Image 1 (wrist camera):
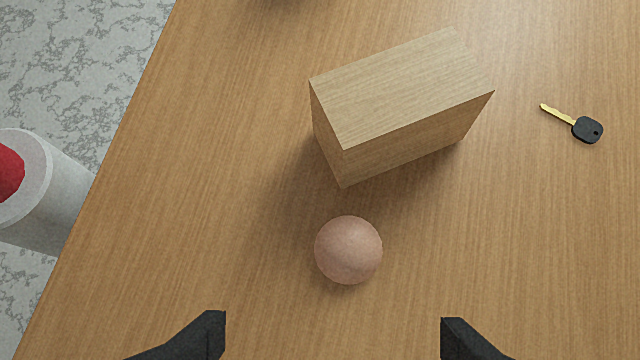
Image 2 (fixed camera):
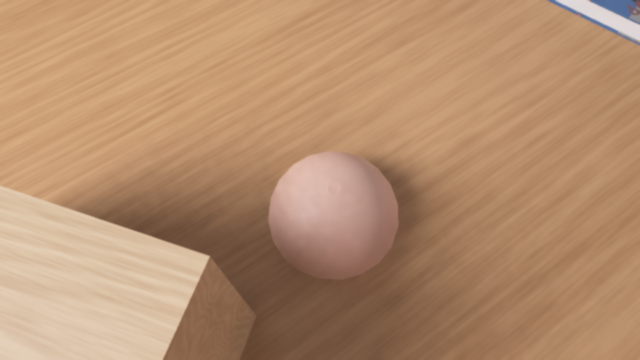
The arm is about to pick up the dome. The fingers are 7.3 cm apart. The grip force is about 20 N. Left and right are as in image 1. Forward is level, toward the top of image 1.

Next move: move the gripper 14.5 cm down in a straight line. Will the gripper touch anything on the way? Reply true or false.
false
